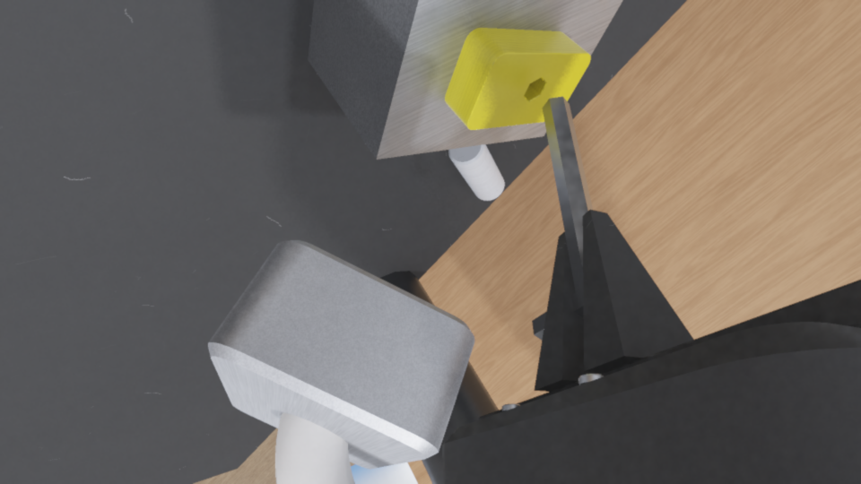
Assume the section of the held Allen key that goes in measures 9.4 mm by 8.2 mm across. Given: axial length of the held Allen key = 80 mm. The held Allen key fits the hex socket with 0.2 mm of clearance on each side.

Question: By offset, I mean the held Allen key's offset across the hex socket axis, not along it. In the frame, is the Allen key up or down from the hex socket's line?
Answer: It's up from the line in the frame.
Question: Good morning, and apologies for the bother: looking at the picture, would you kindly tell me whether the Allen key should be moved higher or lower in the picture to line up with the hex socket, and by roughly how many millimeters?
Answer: Lower, by 0.9 mm
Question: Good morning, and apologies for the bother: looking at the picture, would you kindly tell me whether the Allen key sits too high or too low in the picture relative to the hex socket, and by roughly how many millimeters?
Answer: Too high, by 0.9 mm
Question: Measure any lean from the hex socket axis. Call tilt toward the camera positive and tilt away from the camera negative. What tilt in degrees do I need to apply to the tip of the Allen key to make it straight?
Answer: +20°
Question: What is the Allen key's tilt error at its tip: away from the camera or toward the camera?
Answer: The tip is off by 20° away from the camera.
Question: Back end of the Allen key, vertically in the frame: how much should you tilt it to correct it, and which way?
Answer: 23°, up
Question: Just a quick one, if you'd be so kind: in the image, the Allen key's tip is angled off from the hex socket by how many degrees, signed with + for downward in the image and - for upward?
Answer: -23°
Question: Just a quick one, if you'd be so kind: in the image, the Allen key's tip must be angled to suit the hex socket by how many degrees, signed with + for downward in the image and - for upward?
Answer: +23°
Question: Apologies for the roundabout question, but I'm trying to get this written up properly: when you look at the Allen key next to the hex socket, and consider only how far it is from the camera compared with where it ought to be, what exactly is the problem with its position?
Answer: It's too far from the camera
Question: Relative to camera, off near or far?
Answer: Far
